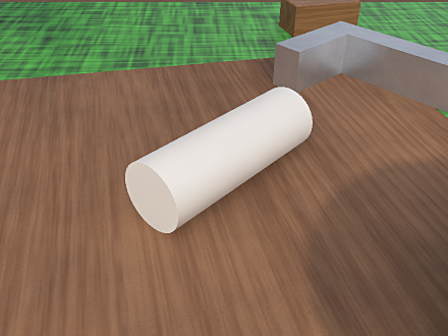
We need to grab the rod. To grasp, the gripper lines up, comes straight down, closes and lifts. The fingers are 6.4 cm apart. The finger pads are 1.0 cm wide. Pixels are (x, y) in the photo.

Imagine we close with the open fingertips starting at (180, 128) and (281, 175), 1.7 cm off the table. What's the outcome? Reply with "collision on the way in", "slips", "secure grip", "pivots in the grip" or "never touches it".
secure grip
